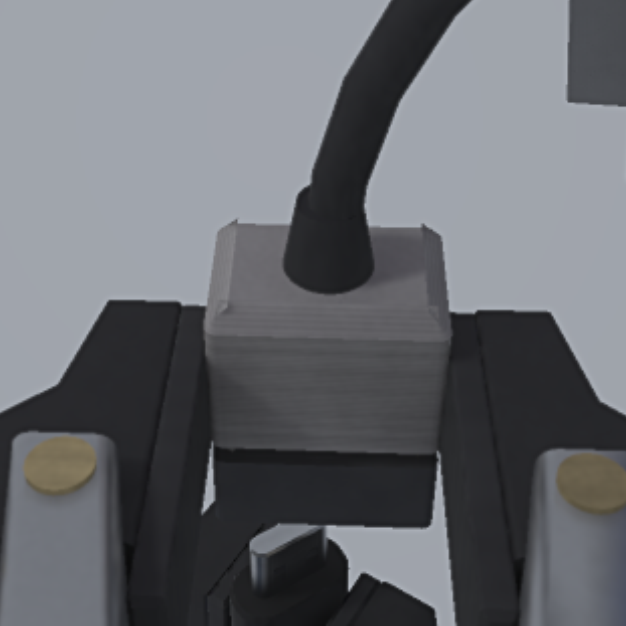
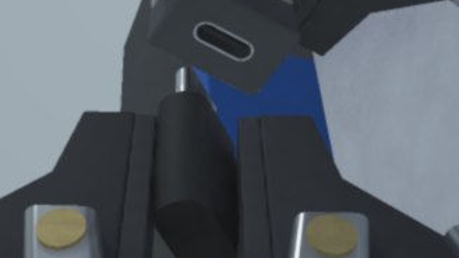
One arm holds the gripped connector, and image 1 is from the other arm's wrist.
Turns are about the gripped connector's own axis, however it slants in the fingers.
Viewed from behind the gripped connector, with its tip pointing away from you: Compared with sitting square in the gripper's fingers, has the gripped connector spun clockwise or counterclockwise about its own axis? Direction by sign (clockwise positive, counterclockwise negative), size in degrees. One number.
-26
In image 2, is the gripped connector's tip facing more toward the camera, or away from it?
away
